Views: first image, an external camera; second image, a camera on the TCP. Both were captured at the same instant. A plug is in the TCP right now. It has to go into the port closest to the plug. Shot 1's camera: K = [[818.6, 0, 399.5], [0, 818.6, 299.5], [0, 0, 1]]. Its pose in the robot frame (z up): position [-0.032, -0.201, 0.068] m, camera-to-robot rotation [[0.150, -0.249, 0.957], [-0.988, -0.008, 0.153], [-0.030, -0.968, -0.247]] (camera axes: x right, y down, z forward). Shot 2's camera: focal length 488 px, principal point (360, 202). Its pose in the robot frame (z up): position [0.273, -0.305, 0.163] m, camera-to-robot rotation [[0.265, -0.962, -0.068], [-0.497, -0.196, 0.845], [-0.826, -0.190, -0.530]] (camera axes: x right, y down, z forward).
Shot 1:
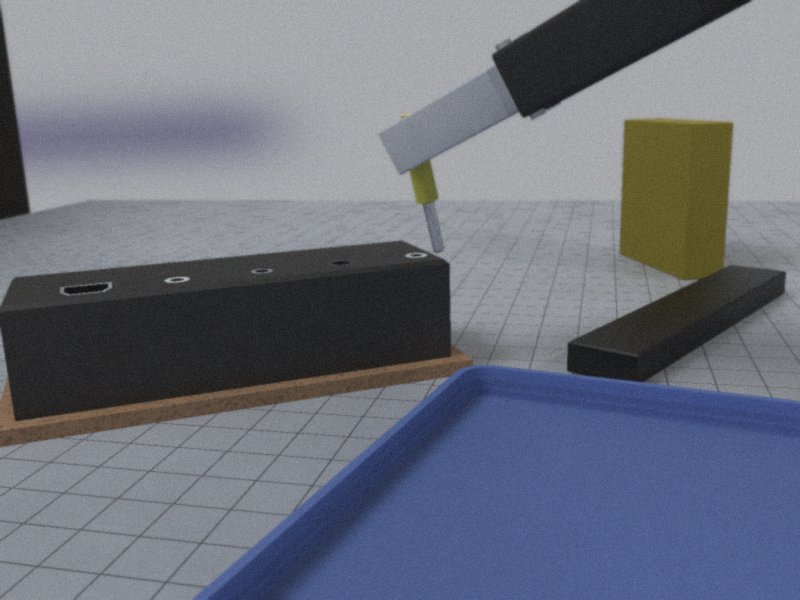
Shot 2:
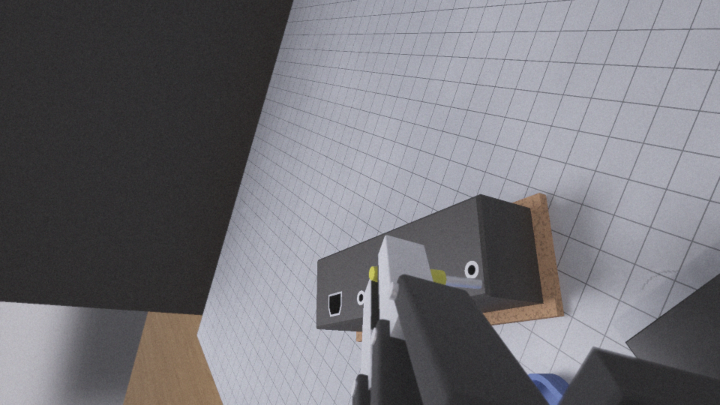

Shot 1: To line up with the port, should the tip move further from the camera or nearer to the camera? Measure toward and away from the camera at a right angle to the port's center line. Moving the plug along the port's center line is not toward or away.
further

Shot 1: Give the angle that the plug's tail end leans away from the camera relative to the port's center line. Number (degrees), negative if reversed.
-3.5
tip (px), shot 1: (439, 251)
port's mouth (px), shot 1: (416, 255)
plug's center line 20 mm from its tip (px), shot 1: (426, 194)
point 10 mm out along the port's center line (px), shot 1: (415, 226)
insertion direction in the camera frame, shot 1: [0.03, 0.97, 0.25]
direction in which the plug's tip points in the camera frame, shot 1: [0.23, 0.93, 0.29]
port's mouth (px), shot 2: (471, 270)
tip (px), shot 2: (480, 284)
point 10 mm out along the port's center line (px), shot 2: (454, 267)
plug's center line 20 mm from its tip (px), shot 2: (436, 279)
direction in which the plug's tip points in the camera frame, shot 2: [0.92, 0.14, 0.35]
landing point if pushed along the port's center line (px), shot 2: (483, 284)
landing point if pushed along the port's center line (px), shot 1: (439, 257)

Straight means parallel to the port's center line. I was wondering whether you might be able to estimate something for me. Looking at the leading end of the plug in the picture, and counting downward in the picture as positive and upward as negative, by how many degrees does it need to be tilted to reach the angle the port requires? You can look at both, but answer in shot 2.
+2.4°

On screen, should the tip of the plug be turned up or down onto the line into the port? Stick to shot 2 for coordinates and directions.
down
